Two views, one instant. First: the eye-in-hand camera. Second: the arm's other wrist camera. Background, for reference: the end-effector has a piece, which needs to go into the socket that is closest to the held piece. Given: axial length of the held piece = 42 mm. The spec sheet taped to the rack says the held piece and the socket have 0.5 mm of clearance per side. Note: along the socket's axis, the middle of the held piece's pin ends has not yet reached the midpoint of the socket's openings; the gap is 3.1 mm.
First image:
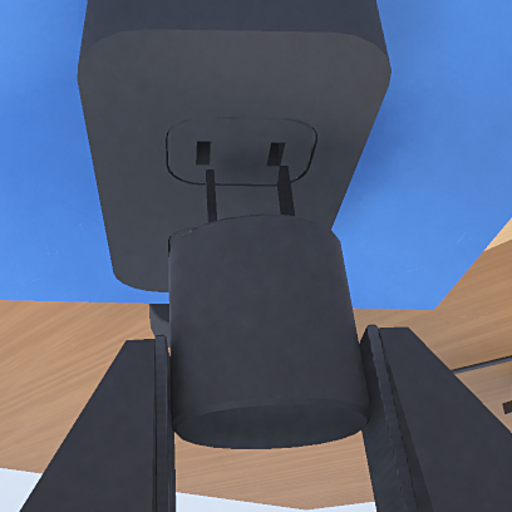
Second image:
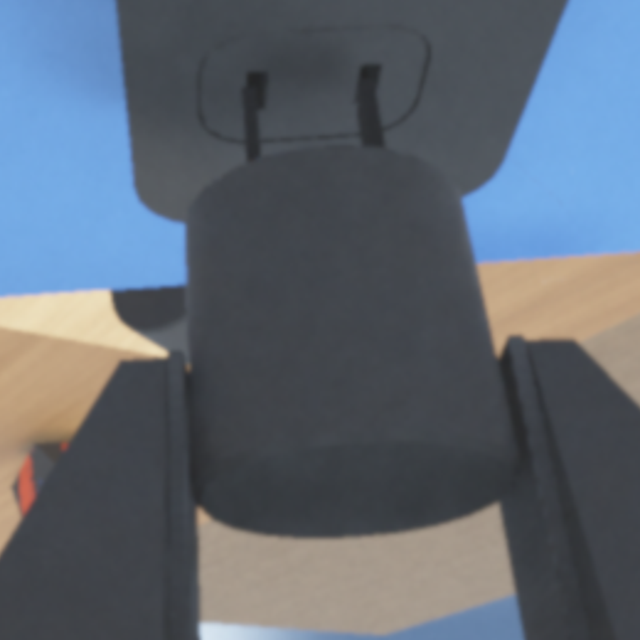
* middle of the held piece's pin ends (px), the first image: [246, 176]
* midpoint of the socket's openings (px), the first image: [239, 154]
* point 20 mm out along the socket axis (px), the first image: [243, 256]
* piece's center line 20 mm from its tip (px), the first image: [256, 281]
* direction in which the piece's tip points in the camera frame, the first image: [-0.02, -0.82, 0.57]
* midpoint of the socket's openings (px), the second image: [312, 87]
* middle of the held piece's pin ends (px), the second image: [306, 98]
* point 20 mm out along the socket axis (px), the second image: [340, 243]
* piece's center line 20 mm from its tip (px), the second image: [326, 261]
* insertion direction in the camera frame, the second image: [-0.08, -0.78, 0.62]
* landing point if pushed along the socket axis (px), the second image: [302, 75]
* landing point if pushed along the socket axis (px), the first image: [245, 161]
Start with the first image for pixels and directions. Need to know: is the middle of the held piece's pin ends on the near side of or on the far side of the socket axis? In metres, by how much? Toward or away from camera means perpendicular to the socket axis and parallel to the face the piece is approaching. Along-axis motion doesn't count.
0.002 m to the far side
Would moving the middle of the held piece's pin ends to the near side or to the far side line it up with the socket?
near side
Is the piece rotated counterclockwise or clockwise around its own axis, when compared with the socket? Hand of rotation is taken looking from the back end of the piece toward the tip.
counterclockwise
